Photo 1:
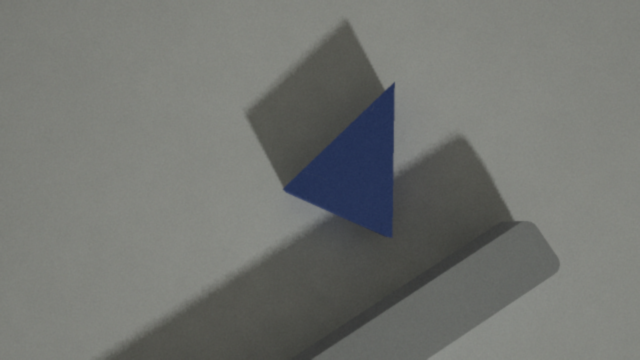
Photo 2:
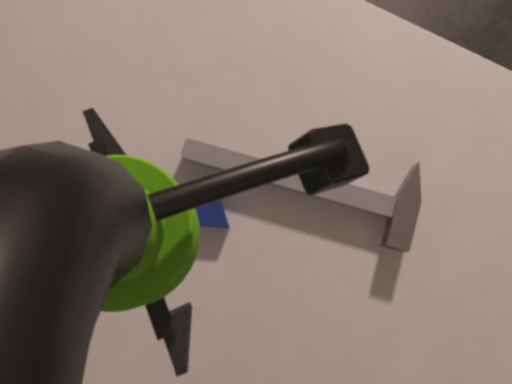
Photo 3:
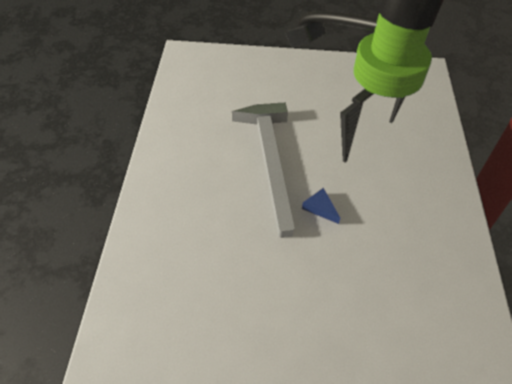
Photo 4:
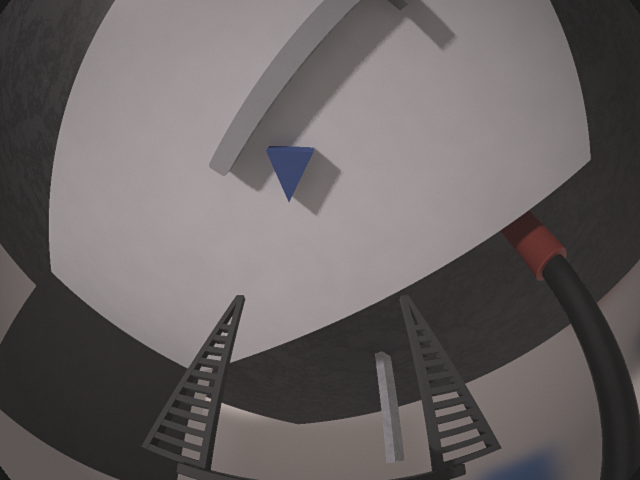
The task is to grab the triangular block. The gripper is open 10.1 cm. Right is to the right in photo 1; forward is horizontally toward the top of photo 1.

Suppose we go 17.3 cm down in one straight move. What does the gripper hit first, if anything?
The table
